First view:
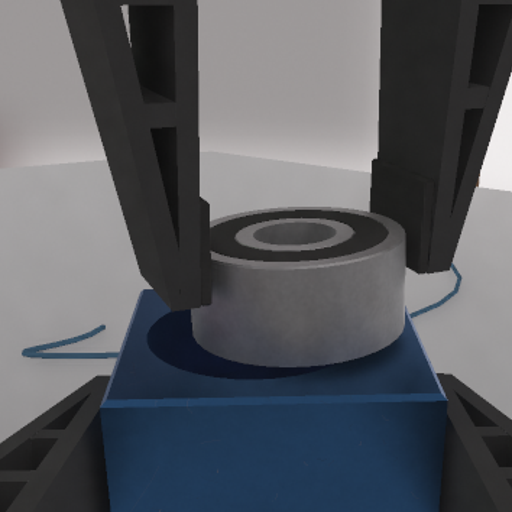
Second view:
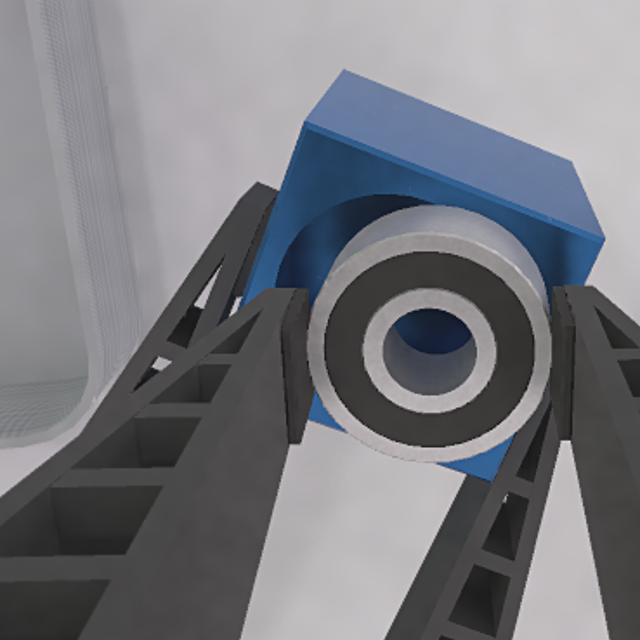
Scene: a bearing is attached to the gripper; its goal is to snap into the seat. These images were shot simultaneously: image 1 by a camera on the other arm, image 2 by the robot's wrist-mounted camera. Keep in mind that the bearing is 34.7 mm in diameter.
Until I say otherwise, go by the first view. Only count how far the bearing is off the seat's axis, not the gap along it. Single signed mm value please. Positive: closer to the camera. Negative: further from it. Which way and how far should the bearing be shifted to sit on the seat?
2
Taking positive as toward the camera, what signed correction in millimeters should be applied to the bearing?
+2 mm
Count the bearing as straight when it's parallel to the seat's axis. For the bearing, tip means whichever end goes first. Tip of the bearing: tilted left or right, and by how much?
Right by 2°
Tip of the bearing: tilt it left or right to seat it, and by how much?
Left by 2°
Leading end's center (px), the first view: (298, 323)
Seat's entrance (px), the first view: (255, 332)
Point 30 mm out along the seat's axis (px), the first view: (251, 146)
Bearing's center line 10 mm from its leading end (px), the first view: (296, 265)
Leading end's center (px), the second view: (435, 315)
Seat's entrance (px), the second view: (389, 304)
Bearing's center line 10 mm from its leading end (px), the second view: (431, 338)
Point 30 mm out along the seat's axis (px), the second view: (373, 390)
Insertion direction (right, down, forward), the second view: [-0.04, -0.33, 0.94]
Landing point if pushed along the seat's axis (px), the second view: (436, 312)
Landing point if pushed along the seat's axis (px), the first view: (298, 328)
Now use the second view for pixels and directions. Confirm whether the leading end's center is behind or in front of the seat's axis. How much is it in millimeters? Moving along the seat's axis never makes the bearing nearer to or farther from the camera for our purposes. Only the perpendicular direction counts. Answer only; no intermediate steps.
0 mm
